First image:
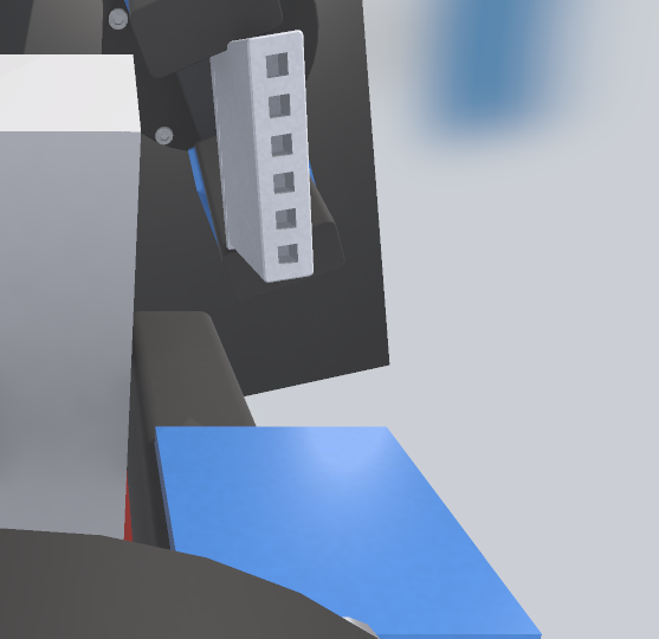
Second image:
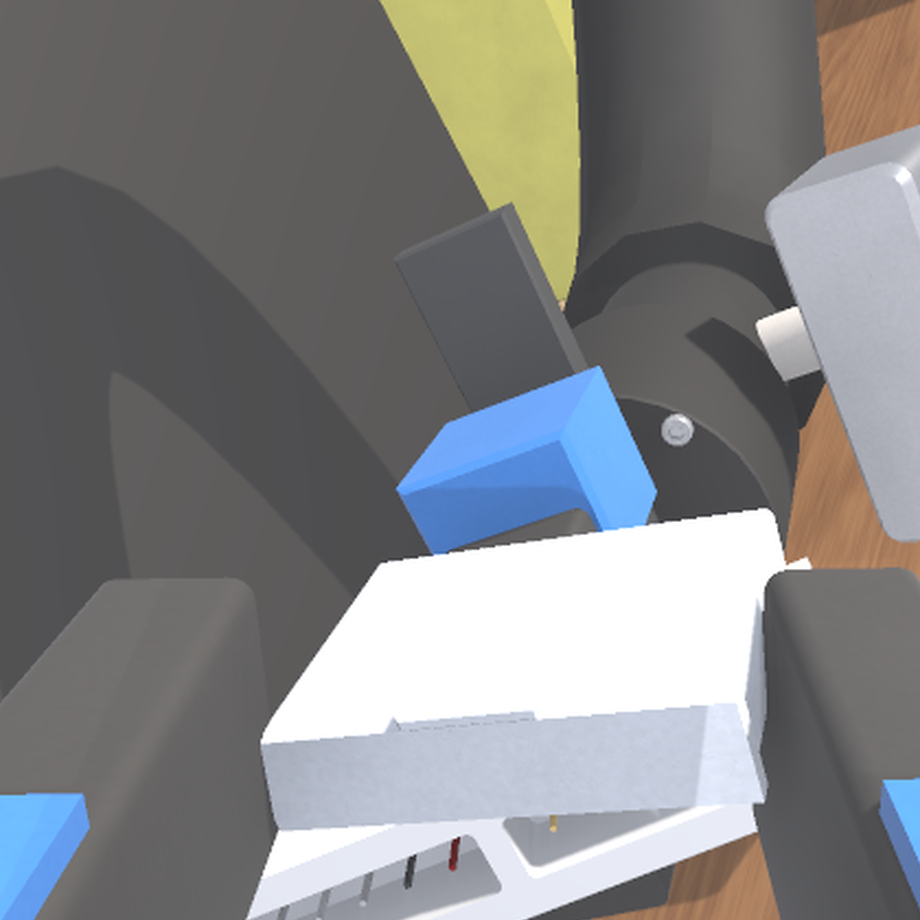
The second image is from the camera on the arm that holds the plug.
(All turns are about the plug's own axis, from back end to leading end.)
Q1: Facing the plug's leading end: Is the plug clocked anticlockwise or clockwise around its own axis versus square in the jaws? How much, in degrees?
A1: 16° clockwise
